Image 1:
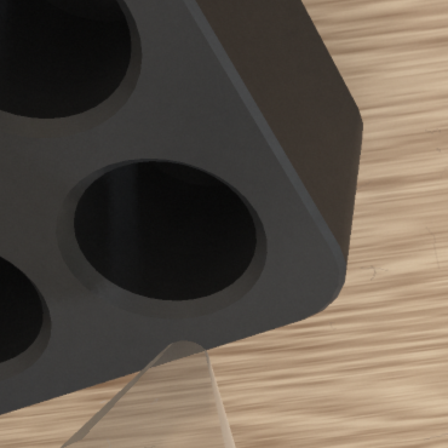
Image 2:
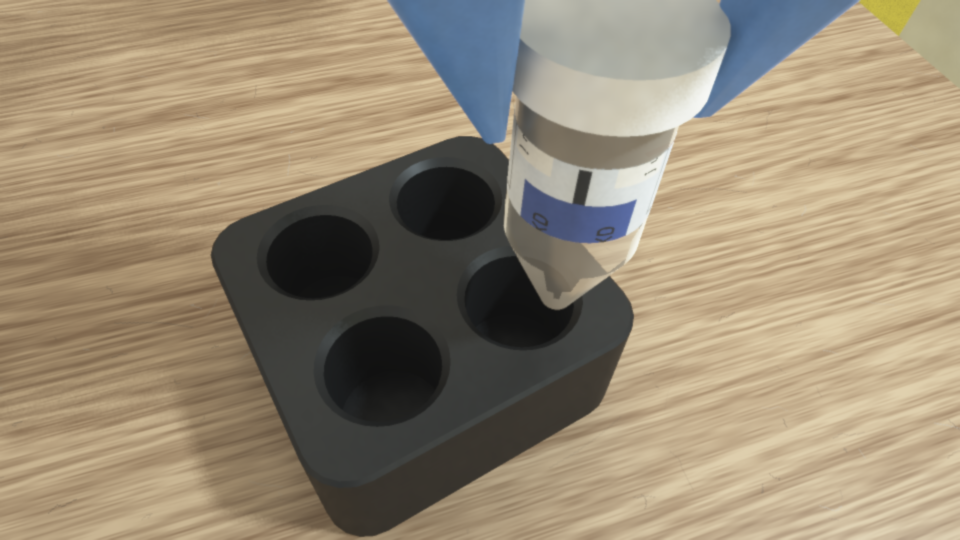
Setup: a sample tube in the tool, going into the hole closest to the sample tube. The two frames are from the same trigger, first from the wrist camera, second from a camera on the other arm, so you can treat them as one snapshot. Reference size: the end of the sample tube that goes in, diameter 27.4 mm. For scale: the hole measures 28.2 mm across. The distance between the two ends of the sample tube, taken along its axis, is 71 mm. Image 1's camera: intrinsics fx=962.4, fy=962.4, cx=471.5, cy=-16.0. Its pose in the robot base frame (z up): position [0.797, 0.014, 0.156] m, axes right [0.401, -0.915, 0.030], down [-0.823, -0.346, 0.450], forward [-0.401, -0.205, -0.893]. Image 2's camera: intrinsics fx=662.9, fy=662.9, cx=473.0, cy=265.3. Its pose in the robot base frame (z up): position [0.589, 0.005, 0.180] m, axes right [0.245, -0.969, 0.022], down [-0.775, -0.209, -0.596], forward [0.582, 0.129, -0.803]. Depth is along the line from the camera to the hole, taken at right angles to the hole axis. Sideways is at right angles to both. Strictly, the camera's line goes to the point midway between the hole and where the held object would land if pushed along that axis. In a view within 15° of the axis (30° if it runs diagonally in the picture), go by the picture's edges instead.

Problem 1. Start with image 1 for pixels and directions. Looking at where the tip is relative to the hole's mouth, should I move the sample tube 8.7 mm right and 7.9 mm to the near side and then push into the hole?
Not yet. That move goes the wrong way. Tilt the sample tube's rear end 2° to the far side, pivoting on its tip. Move the sample tube 8.7 mm left and 7.9 mm to the near side. Then slide it straight in.
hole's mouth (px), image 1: [162, 242]
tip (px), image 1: [185, 358]
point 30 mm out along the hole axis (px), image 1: [102, 405]
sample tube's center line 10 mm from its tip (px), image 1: [169, 413]
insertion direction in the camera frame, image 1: [-0.03, -0.45, 0.89]
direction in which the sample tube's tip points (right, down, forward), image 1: [-0.05, -0.41, 0.91]
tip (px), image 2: [555, 297]
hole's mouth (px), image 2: [519, 295]
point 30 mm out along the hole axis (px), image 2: [530, 218]
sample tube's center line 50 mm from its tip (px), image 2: [592, 125]
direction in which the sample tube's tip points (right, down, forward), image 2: [-0.03, 0.63, 0.78]
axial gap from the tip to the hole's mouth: 13.2 mm
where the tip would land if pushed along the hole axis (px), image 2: [549, 327]
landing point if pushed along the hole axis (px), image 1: [205, 292]
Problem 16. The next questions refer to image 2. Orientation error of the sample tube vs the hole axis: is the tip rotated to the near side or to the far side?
near side
